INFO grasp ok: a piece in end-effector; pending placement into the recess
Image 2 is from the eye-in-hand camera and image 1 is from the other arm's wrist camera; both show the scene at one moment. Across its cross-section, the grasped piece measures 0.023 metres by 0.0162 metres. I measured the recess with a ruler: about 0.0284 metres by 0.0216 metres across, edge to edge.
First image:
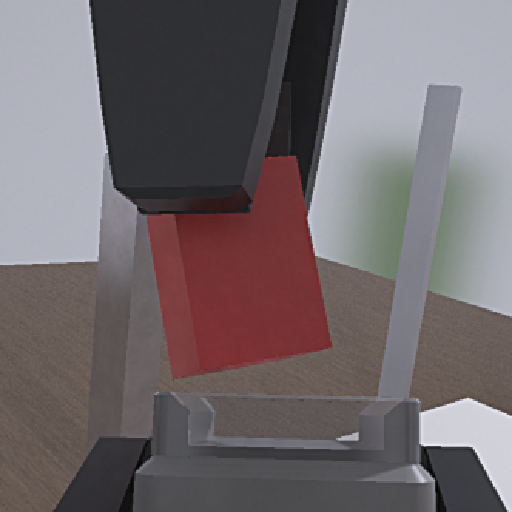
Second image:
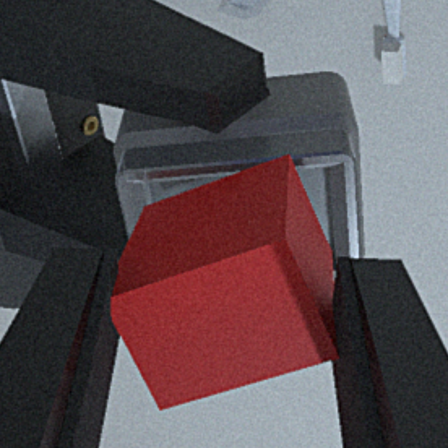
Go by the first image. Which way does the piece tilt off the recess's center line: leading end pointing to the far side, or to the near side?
far side

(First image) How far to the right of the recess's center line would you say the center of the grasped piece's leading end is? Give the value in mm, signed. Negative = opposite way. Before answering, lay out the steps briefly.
Leading end at (245, 365), recess at (287, 398)
Gap along the axis ≈ 4.1 mm
Pushed straight in, it lands at (244, 396)
Its miss has a component of 43.2 px left
Scale that way ≈ 7.62 px/mm
Offset = 43.2 / 7.62 = 5.7 mm
So: -5.7

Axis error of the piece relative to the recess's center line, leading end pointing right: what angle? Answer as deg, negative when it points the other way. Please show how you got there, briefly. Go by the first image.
Leading end at (245, 365)
20 mm back along its center line: (219, 219)
If it were straight, that would be at (250, 218)
The difference has a component of 30.8 px left
At about 7.35 px/mm, that's 30.8 / 7.35 = 4.2 mm
Its back end leans asin(4.2 / 20) = 12° that way, so its leading end points right
So: 12

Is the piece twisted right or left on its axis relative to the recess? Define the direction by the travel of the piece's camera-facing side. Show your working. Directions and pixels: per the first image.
Across its leading end, its midline runs from (184, 376) to (302, 355)
Matched to the recess, that would run from (184, 376) to (305, 354)
So it's rolled about 17° right
So: right

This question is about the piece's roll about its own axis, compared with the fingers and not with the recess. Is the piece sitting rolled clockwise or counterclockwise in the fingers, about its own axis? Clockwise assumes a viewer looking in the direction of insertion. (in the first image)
counterclockwise
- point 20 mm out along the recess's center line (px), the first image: (291, 249)
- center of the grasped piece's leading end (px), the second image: (237, 228)
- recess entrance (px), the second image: (243, 239)
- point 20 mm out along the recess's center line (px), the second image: (243, 341)
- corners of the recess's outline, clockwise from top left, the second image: (140, 190), (331, 174), (339, 284), (164, 297)
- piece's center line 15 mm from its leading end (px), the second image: (227, 284)
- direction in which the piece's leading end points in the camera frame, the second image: [0.11, -0.28, 0.95]
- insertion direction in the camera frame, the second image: [0.03, -0.47, 0.88]
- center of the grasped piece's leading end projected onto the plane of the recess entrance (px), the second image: (237, 210)
